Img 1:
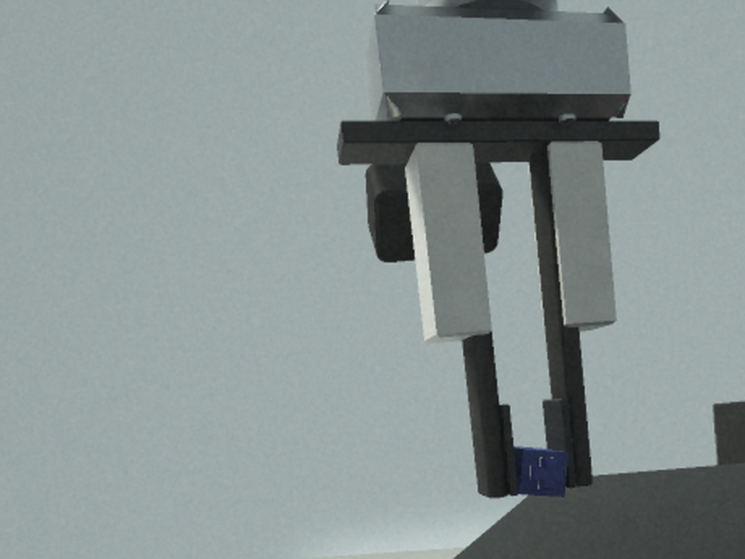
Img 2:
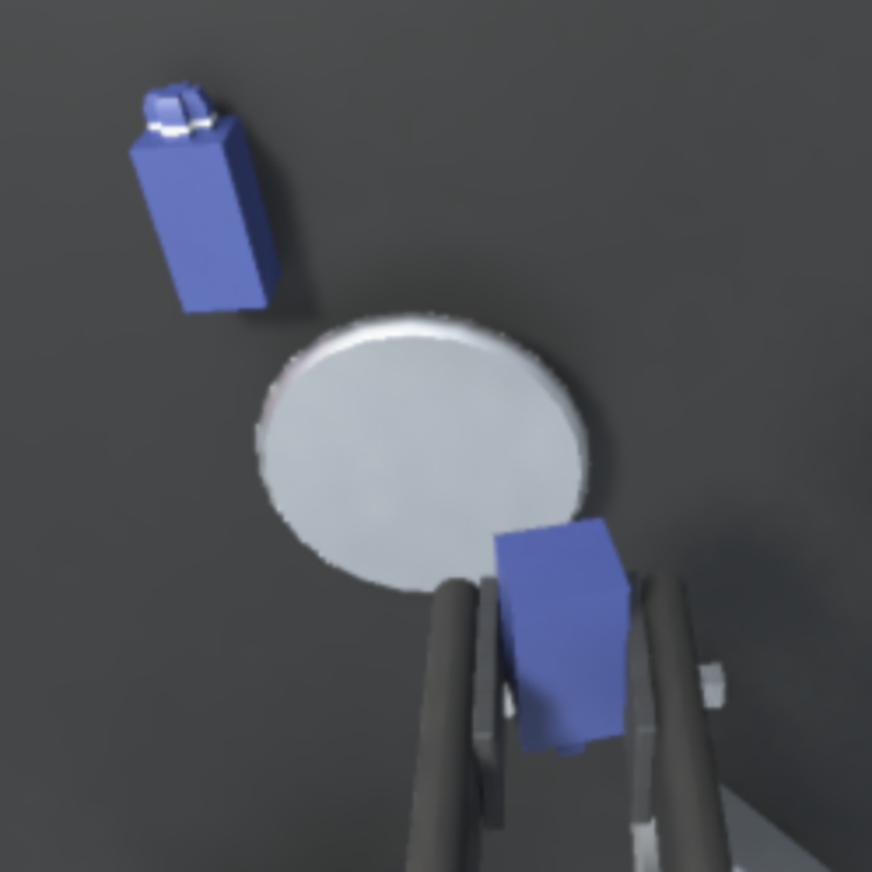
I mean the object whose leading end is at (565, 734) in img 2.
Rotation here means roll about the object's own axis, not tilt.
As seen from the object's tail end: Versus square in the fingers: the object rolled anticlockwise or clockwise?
Anticlockwise
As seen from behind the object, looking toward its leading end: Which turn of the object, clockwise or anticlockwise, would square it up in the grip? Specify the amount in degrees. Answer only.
Clockwise, 11°
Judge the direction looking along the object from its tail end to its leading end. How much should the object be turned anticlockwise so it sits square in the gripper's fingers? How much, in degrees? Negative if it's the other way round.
-11
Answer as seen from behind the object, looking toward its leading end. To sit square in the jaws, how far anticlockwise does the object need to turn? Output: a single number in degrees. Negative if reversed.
-11
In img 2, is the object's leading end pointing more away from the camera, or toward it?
Away
